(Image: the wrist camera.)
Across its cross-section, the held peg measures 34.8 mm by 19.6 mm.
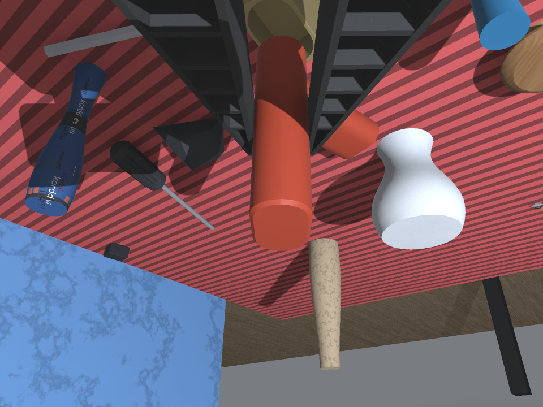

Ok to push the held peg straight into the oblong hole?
No. Twist the held peg 32 deg counterclockwise, as seen from its tail end. Then push it straight in.

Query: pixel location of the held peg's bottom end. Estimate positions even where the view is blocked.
(281, 69)

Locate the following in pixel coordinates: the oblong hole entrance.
(281, 34)

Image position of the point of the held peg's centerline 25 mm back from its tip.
(281, 114)

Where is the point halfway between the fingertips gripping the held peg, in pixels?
(281, 137)

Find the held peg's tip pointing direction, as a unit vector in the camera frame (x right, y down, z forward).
[0.01, -0.86, 0.51]

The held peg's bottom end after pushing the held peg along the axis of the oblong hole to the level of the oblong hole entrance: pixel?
(281, 34)

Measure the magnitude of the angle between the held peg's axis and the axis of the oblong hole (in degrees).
0
